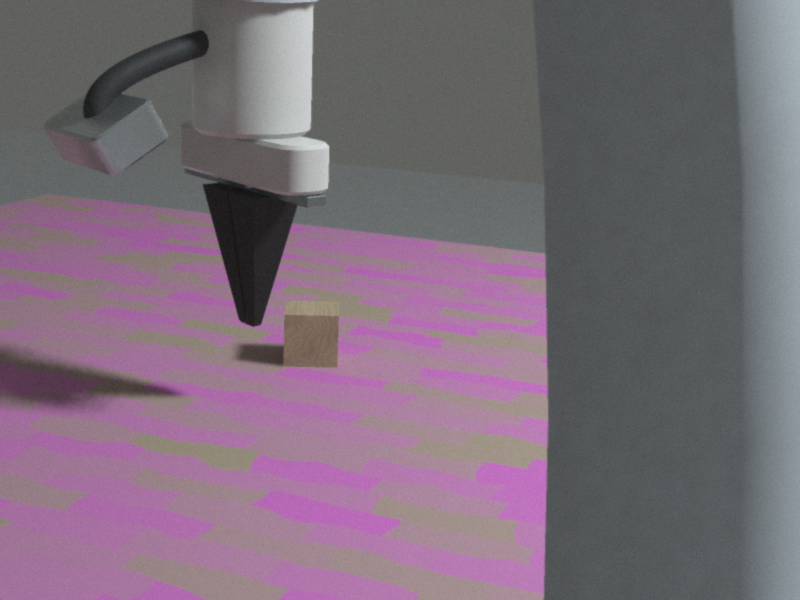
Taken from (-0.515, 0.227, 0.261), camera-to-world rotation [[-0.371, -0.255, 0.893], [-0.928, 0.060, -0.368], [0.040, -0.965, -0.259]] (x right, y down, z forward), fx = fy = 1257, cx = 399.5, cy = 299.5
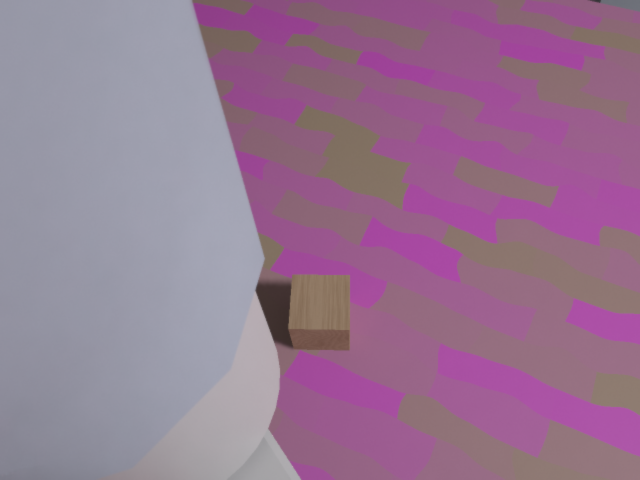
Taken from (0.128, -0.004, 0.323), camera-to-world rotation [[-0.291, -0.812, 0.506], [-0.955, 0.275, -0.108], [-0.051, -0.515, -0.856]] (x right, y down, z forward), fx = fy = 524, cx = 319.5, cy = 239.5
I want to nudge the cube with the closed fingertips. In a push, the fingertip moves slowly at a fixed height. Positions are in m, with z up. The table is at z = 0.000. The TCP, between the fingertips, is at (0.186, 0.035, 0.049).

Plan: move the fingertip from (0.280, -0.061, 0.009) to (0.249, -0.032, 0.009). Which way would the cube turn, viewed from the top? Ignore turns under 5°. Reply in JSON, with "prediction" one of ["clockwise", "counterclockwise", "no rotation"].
{"prediction": "clockwise"}
